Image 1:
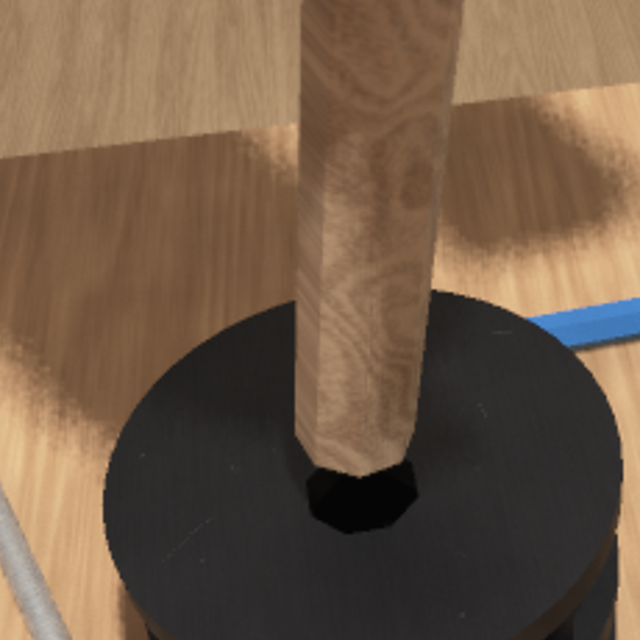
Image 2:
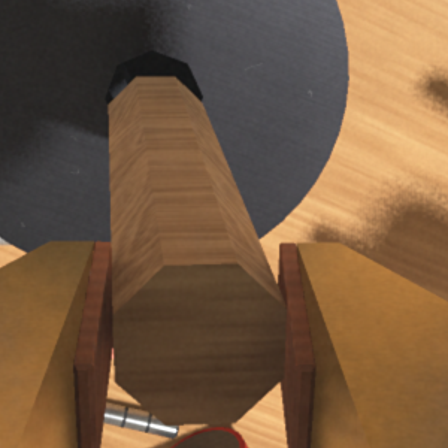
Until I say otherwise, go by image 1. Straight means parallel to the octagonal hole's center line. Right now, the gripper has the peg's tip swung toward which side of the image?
Left
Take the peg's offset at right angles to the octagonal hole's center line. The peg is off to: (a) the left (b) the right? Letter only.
b
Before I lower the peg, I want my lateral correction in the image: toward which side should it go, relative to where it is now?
The left.
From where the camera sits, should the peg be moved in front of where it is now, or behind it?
behind
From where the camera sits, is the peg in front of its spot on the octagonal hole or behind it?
in front
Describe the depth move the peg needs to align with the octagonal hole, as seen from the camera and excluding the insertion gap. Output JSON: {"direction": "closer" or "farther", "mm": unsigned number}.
{"direction": "farther", "mm": 1}
